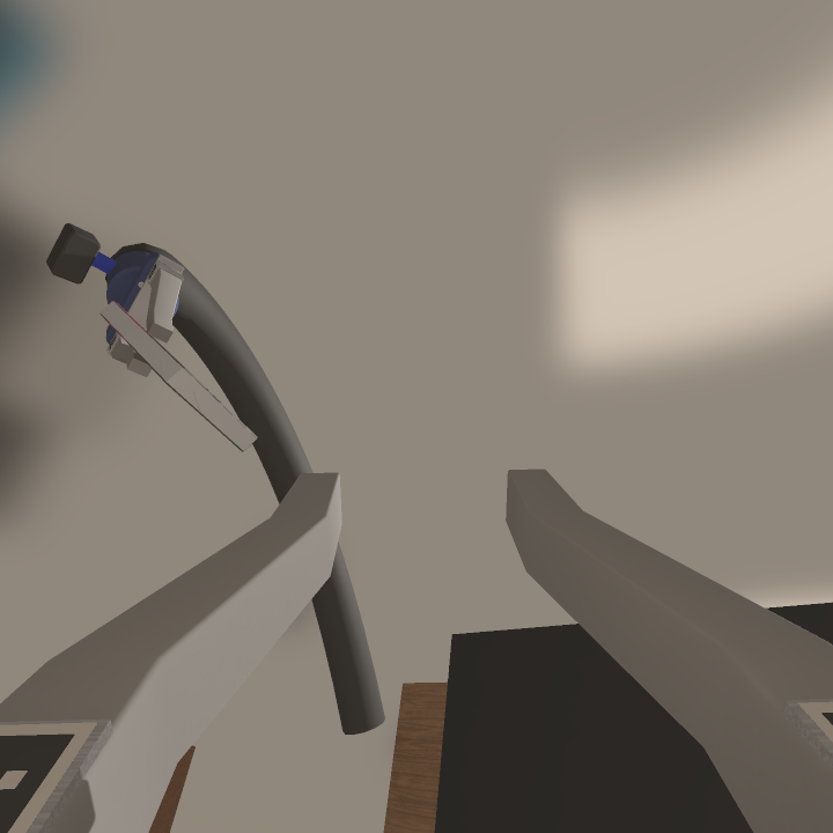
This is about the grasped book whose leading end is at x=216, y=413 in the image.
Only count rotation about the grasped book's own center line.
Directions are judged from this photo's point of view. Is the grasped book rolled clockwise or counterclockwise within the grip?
Clockwise
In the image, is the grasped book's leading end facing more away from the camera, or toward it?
Toward
